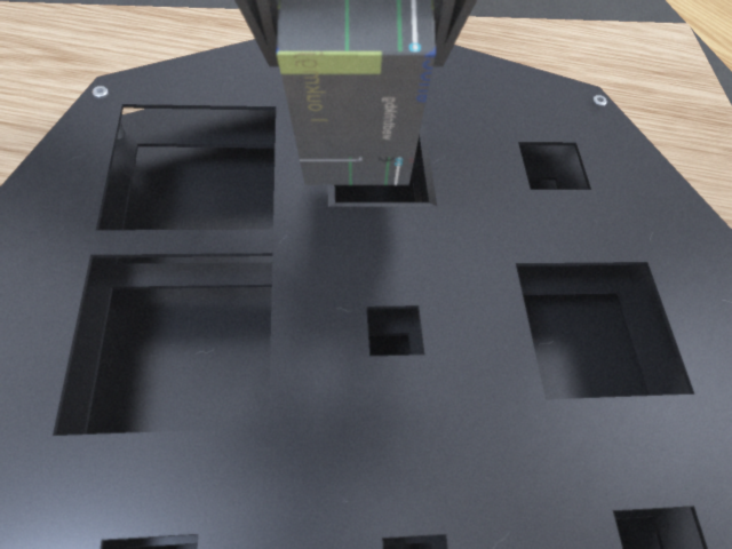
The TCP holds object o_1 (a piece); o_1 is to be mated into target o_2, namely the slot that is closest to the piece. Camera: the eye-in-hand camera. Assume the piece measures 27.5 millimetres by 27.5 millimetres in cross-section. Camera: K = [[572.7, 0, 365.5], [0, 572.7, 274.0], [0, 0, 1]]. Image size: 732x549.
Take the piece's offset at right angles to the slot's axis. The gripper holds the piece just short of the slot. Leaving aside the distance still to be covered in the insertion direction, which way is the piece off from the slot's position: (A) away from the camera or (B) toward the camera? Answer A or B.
B

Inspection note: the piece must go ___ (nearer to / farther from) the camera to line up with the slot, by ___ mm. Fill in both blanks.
Farther from, 8.2 mm

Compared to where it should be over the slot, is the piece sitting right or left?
left

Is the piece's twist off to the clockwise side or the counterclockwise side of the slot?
clockwise

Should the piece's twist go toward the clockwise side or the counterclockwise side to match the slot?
counterclockwise

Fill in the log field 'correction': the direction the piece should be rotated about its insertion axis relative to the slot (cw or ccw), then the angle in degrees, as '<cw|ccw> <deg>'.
ccw 2.3

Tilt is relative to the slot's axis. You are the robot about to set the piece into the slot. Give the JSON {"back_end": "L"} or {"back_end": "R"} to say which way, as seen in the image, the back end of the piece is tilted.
{"back_end": "L"}

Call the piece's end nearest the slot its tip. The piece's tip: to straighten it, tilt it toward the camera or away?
Toward, by 15.0°.
